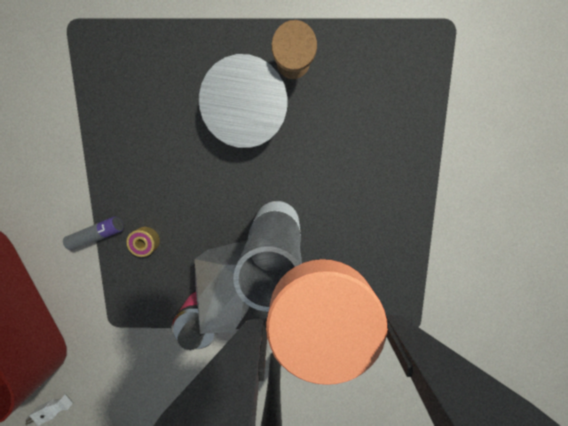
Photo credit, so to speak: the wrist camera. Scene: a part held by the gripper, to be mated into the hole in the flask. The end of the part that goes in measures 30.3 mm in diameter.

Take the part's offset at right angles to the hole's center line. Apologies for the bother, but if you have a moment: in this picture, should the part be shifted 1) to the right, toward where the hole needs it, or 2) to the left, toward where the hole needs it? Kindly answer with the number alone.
2
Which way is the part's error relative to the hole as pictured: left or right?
Right
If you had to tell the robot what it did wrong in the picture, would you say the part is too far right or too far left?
I'd say it's too far right.
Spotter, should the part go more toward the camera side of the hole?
Yes
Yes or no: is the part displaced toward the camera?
No
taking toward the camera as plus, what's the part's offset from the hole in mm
-2 mm
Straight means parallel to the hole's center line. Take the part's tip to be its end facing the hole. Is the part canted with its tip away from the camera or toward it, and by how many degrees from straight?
Tip away from the camera, 5.6°
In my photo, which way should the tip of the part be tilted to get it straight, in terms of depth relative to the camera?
Toward the camera
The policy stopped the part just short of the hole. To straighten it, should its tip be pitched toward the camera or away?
Its tip should be pitched toward the camera.
